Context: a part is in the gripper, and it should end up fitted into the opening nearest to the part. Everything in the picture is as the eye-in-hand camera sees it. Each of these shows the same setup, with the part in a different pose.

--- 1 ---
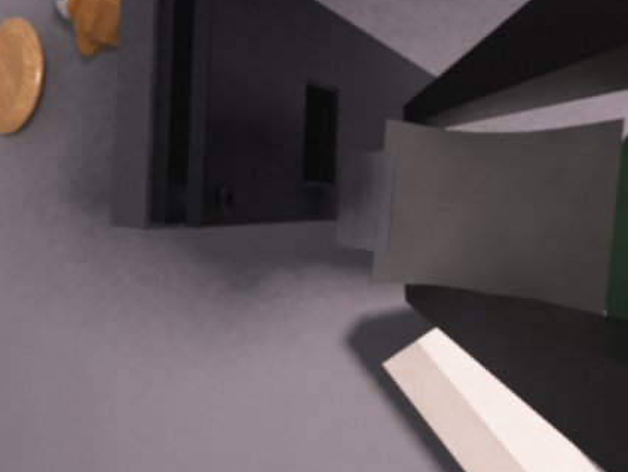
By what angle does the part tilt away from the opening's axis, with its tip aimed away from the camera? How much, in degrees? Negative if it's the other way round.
-1
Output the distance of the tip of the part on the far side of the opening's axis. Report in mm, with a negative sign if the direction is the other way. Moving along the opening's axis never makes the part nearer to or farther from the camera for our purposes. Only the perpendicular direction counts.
9
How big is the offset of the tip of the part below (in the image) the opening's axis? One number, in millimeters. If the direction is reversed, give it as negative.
16

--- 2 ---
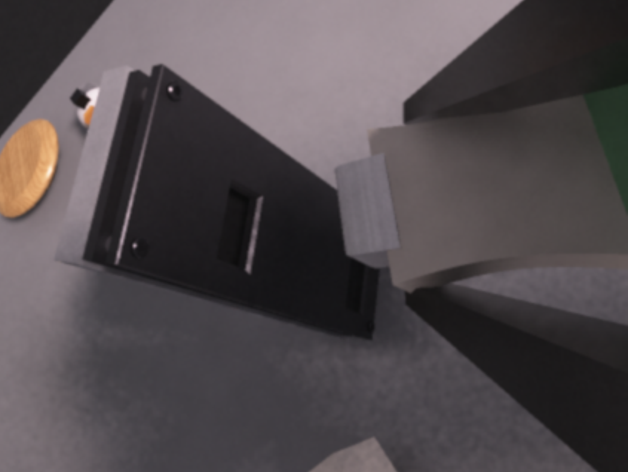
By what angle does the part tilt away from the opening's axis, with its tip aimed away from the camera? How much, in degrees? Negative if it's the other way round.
-3
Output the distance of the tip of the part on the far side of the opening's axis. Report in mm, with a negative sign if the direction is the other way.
-3
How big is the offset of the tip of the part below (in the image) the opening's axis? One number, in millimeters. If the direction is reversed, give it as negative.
-4

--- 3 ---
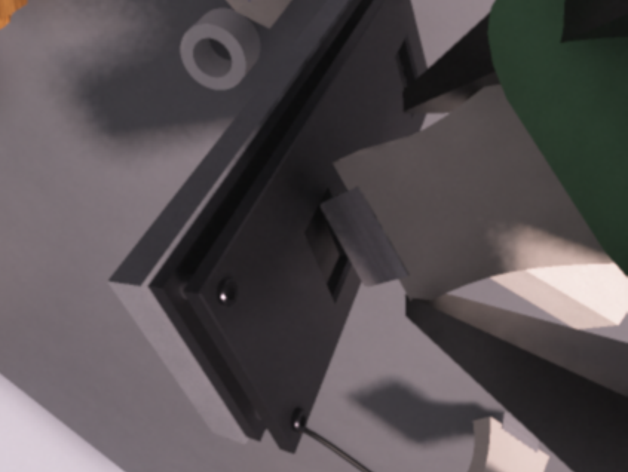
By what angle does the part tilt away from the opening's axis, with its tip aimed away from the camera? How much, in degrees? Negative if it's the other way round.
15
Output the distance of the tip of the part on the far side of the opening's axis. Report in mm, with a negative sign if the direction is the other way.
3
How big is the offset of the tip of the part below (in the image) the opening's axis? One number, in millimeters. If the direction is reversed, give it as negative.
-3

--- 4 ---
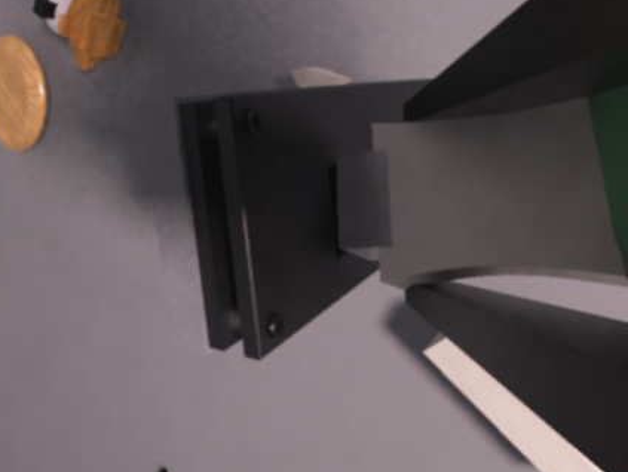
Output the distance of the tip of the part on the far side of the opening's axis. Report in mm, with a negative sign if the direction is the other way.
-2
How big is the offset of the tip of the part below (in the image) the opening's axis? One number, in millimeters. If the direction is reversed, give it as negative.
0
